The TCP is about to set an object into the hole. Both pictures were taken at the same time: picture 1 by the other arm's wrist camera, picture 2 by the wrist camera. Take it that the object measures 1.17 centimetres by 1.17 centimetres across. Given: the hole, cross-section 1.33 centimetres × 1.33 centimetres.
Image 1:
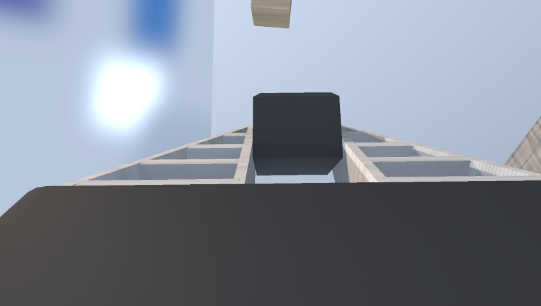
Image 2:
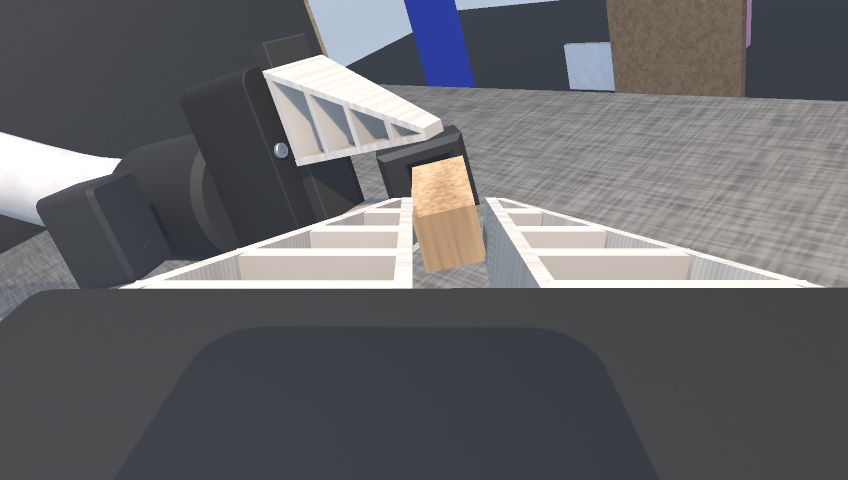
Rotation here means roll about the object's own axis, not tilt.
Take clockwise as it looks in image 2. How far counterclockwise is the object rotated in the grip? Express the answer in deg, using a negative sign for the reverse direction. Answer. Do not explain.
14

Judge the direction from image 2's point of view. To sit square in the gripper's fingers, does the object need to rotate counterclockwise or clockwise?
Clockwise

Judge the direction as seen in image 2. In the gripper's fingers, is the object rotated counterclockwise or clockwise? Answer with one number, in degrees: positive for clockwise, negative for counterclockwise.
-14

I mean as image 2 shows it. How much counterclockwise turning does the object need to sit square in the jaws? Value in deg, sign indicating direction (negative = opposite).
-14
